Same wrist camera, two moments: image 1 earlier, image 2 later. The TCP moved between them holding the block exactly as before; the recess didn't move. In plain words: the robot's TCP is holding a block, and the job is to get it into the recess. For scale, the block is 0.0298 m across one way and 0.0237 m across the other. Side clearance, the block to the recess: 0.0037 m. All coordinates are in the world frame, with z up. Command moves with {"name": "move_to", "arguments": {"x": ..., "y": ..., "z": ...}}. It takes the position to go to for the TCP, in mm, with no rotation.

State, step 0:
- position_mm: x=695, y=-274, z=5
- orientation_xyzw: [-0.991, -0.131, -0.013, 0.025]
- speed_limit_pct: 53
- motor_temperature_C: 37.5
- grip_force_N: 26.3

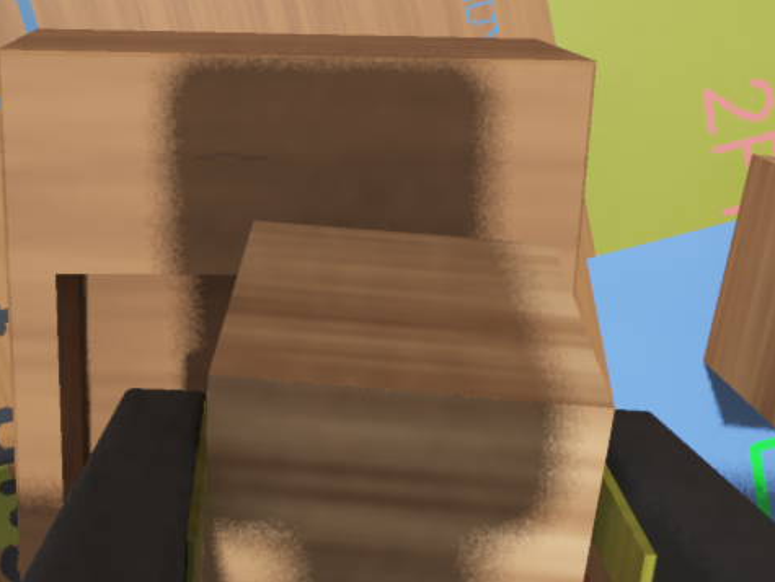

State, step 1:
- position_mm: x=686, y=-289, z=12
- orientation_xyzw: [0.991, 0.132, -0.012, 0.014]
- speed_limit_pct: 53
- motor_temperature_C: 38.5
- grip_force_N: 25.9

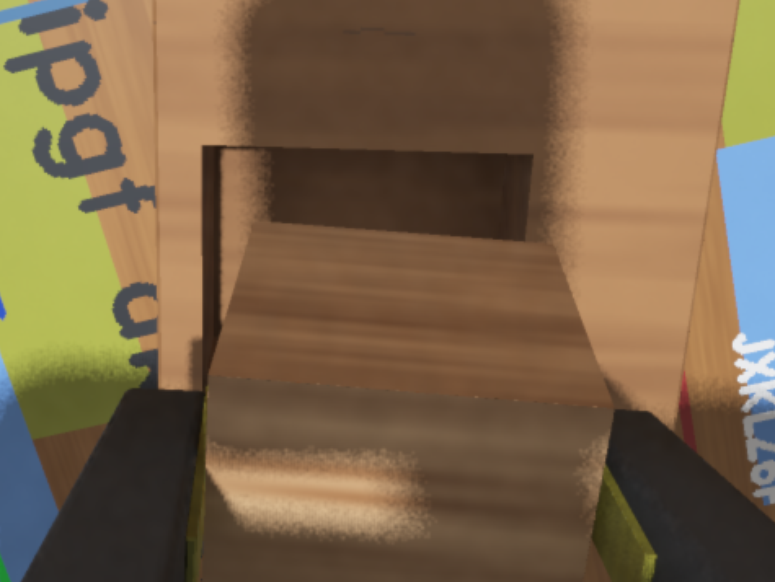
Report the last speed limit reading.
53%
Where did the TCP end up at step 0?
x=695, y=-274, z=5
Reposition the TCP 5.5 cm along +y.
{"name": "move_to", "arguments": {"x": 686, "y": -234, "z": 12}}
